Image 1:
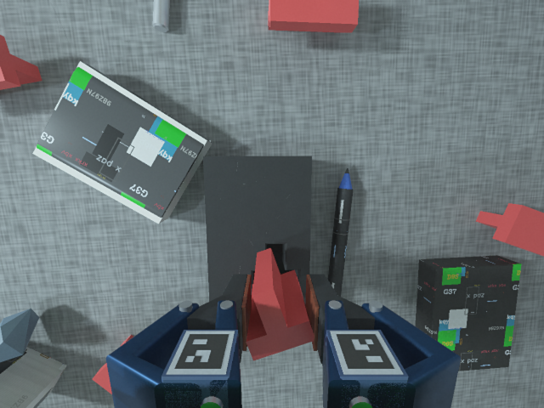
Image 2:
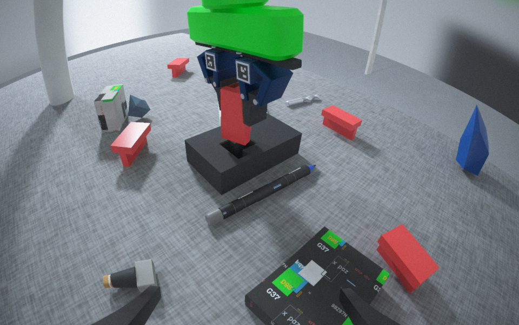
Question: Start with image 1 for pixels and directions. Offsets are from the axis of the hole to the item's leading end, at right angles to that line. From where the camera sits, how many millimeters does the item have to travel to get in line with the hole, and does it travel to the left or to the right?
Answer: 3.2 mm, to the right
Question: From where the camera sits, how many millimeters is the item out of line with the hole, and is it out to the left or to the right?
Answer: 3.2 mm, to the left
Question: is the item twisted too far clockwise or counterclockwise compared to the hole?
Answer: counterclockwise
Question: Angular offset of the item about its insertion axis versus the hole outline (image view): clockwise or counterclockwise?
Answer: counterclockwise
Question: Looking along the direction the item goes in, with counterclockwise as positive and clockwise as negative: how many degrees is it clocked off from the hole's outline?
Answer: 19°
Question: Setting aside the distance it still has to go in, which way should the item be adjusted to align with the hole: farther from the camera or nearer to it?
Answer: Farther
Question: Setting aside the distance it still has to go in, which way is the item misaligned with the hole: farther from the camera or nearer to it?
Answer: Nearer
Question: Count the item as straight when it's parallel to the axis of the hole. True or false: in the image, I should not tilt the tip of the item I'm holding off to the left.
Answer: False
